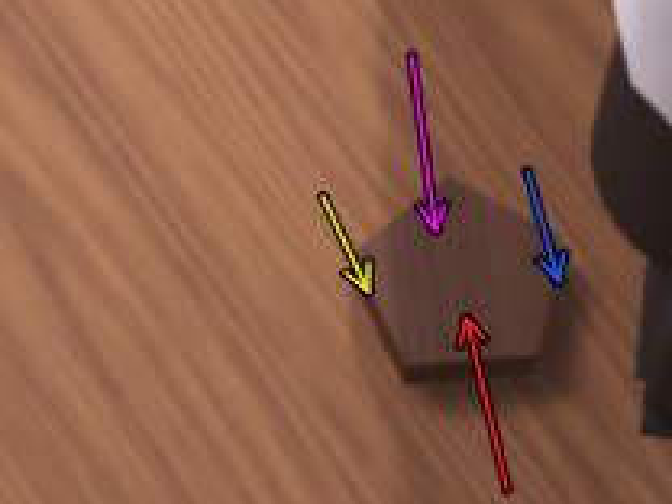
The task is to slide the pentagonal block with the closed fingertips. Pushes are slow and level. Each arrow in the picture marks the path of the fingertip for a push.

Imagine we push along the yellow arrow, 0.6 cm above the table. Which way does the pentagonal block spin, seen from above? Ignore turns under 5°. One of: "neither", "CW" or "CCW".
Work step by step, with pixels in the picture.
The push goes from (322, 195) to (367, 290).
In the picture, it goes mostly down.
The center of mass is at (458, 286).
The push's line passes left of the center of mass.
Pushing down, left of the center of mass, turns it counterclockwise.
Answer: CCW
